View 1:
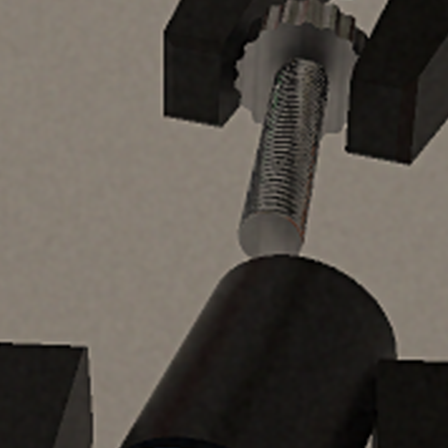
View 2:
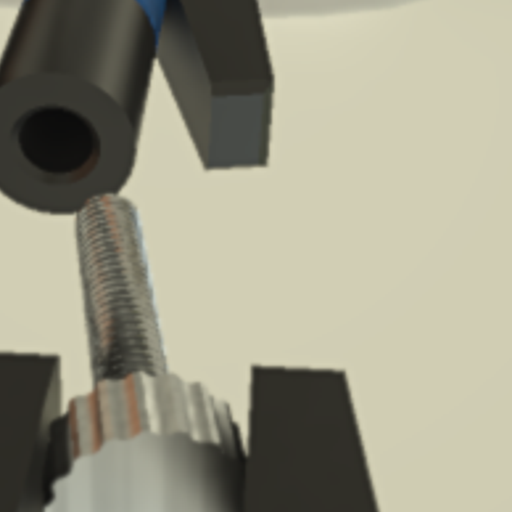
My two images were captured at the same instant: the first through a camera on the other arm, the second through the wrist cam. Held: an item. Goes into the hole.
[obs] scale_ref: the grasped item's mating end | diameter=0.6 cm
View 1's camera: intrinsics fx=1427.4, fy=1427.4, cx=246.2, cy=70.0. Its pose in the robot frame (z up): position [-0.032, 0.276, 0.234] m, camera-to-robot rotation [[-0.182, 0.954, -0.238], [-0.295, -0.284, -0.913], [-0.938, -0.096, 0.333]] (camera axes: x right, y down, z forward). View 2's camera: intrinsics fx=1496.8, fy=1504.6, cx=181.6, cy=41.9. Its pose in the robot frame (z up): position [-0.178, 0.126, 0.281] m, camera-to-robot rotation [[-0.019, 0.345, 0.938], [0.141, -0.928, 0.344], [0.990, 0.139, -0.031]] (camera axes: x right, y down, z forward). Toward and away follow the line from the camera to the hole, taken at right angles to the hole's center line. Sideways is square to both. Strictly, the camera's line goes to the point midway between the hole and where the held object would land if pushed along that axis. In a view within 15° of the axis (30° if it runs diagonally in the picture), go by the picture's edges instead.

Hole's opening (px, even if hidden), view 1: (300, 338)
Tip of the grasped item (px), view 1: (270, 239)
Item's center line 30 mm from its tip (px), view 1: (302, 80)
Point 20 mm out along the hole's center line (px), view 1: (363, 207)
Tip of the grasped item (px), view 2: (107, 220)
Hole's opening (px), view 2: (54, 145)
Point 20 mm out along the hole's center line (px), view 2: (19, 267)
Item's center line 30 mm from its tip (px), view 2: (142, 457)
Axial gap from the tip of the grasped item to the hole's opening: 12.2 mm
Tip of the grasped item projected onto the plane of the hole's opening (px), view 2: (122, 149)
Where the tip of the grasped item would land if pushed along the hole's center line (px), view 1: (223, 320)

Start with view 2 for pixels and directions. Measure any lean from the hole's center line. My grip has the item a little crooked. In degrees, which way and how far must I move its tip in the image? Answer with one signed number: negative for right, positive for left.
-11°

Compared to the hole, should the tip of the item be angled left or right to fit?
Right.

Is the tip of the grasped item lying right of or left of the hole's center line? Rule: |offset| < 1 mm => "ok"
Right

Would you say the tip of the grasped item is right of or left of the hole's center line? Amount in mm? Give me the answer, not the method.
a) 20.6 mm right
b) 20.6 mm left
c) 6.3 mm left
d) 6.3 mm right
d
